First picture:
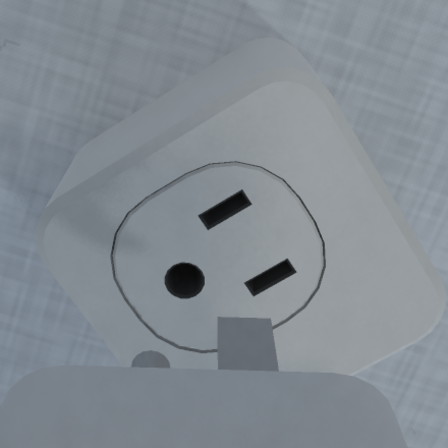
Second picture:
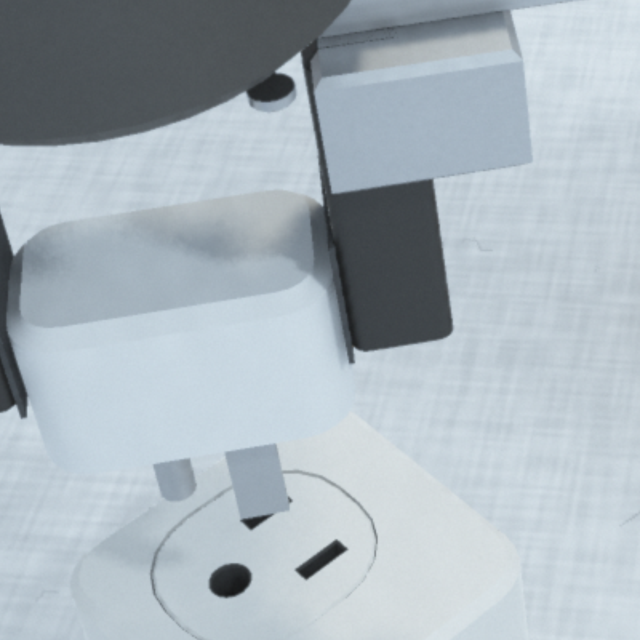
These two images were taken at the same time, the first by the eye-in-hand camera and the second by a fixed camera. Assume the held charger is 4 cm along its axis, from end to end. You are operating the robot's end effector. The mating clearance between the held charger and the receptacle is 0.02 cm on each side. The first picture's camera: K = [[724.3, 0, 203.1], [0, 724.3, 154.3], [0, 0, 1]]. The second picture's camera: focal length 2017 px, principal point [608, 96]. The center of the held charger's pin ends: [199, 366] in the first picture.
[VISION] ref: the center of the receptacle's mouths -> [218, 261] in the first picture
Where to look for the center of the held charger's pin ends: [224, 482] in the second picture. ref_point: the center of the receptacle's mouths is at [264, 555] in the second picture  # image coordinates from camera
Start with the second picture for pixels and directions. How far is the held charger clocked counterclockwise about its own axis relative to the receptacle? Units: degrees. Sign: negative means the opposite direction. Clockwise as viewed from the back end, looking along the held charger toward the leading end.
-34
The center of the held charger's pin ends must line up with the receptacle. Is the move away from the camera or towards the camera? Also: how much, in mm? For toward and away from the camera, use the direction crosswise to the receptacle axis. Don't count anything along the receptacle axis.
away, 3.9 mm
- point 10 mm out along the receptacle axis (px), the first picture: [219, 294]
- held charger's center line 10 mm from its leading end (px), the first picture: [198, 419]
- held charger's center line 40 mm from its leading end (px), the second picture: [168, 257]
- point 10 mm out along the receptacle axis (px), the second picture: [253, 508]
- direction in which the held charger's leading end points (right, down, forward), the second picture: [0.05, 0.79, 0.61]
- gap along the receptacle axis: 20.6 mm
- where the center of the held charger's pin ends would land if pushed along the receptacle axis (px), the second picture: [248, 582]
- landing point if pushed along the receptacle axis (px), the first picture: [201, 286]
